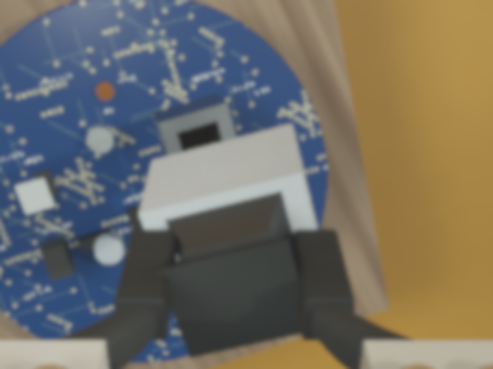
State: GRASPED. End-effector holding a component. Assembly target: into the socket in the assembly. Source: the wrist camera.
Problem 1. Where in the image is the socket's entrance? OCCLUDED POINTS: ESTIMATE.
(202, 147)

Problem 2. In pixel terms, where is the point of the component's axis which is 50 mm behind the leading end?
(236, 292)

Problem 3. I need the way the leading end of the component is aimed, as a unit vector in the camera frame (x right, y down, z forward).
[0.00, -0.54, 0.84]

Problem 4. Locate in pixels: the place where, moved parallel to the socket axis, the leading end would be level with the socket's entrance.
(215, 137)

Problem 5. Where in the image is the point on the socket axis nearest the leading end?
(221, 172)

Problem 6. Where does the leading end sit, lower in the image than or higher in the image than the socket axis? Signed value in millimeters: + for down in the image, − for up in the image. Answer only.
-2.3

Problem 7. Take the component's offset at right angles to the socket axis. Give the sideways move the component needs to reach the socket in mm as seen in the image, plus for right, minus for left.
-3.1 mm

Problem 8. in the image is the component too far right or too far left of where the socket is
too far right

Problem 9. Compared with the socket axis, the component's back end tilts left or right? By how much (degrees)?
left, 11°

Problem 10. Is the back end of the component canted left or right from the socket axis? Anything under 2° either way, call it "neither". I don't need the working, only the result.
left

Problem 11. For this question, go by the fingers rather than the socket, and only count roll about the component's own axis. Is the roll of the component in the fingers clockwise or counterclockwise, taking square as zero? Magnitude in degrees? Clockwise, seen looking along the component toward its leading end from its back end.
counterclockwise, 15°

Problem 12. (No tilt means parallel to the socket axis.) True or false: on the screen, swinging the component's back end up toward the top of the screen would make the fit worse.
False
